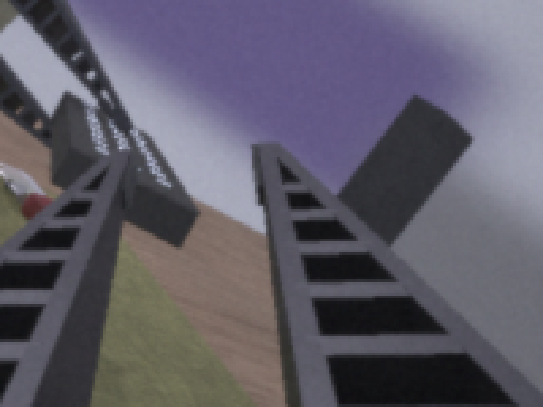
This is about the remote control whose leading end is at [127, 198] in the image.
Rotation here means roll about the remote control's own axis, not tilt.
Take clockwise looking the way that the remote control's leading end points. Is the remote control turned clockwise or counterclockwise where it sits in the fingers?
Clockwise
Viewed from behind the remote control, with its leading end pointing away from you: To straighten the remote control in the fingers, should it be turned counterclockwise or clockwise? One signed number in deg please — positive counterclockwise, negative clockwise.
18
